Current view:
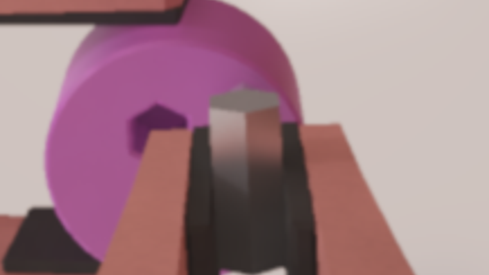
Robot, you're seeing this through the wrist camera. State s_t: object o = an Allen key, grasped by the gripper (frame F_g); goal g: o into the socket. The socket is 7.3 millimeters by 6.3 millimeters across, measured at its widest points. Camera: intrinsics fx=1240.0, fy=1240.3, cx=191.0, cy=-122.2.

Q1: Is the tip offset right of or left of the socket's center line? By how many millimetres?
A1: right, 9 mm
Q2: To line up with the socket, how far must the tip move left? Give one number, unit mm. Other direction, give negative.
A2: +9
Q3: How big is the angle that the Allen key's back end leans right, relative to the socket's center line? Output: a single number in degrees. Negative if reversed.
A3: -0.6
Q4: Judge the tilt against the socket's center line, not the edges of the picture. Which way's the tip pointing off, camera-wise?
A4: Away from the camera.
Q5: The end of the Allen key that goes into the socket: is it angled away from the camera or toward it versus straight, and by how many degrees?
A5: Away from the camera, 6.4°
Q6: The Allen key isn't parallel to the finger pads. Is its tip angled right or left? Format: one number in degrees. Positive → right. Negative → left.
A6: 0.0
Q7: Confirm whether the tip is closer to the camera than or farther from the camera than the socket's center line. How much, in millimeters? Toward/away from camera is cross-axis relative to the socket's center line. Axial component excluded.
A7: closer, 3 mm
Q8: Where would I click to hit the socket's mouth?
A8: (159, 135)
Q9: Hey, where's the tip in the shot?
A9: (244, 110)
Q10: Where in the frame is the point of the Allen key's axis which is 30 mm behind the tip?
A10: (250, 221)
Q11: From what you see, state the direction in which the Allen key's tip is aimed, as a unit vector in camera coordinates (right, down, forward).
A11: [0.03, -0.13, 0.99]
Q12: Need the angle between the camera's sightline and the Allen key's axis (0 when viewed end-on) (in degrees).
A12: 17.9 degrees
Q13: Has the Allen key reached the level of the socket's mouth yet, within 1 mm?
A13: yes
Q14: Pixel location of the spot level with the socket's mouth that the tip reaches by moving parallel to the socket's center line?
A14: (244, 108)
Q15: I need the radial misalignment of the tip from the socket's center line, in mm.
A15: 10 mm
